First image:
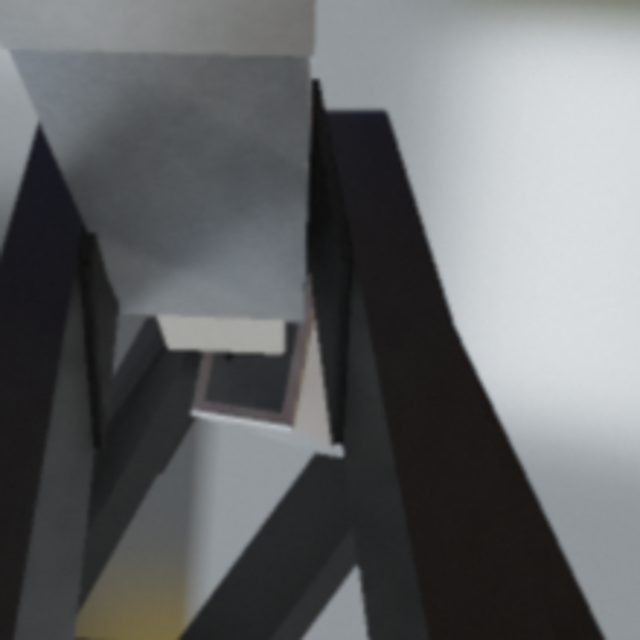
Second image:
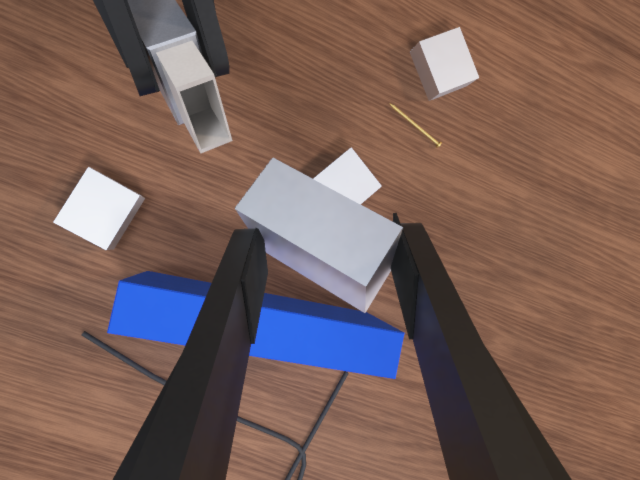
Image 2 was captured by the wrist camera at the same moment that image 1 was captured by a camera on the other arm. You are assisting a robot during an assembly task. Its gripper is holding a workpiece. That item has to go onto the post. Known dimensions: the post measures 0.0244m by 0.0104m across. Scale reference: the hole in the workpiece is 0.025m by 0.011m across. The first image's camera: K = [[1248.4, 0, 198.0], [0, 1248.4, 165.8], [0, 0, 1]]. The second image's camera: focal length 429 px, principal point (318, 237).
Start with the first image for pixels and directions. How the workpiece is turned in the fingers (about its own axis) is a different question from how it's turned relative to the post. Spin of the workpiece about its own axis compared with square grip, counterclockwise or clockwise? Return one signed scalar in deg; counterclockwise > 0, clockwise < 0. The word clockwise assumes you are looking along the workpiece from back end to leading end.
+6
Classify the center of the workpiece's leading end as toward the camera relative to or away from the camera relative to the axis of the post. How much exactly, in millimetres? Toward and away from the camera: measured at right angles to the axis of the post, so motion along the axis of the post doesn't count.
away, 2.6 mm
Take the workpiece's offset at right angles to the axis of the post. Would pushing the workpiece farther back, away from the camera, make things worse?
Yes
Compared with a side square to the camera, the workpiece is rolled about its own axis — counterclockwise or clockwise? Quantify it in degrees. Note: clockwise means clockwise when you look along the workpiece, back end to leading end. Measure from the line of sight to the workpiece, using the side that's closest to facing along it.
clockwise, 17°
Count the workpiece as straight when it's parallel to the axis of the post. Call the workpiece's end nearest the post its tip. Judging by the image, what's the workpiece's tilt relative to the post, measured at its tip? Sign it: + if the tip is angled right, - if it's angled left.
-28°
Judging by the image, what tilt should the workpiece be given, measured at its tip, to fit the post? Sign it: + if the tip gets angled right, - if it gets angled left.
28°
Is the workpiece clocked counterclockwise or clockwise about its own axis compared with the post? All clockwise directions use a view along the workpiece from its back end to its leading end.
counterclockwise
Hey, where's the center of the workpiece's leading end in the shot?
(262, 304)
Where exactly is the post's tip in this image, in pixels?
(232, 225)
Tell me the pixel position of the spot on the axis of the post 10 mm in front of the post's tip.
(237, 259)
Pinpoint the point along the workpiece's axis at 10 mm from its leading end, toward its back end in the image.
(300, 323)
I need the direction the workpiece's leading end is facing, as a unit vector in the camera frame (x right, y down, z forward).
[-0.53, -0.32, -0.78]
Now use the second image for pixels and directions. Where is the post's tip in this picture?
(206, 116)
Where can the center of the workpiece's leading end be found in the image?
(266, 208)
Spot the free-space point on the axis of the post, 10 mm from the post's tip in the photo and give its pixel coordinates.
(220, 139)
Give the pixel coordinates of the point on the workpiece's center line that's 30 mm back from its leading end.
(370, 269)
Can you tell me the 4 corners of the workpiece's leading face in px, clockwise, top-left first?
(271, 156), (291, 209), (262, 250), (233, 208)
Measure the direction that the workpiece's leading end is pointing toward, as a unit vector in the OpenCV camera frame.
[-0.83, -0.48, 0.27]
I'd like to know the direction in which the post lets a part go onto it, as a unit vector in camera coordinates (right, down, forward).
[-0.48, -0.74, 0.47]
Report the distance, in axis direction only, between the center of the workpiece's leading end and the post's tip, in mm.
34.9 mm
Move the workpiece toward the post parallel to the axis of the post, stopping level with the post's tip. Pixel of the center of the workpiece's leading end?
(215, 122)
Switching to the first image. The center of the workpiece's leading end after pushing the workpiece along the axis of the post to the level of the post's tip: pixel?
(253, 197)
